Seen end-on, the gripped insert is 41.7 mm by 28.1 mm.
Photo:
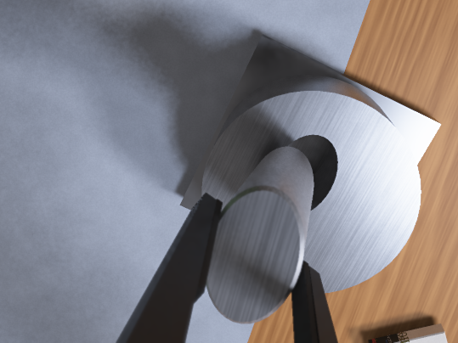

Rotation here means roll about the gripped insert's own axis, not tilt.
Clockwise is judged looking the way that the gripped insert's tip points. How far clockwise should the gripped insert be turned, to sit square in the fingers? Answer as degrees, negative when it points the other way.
23

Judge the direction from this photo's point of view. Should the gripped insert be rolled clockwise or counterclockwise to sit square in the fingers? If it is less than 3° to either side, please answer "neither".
Clockwise

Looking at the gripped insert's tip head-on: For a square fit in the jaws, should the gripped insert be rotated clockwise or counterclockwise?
Counterclockwise

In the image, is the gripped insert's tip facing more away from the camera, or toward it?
Away

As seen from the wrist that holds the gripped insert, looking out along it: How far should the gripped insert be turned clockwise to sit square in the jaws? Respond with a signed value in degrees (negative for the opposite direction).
23
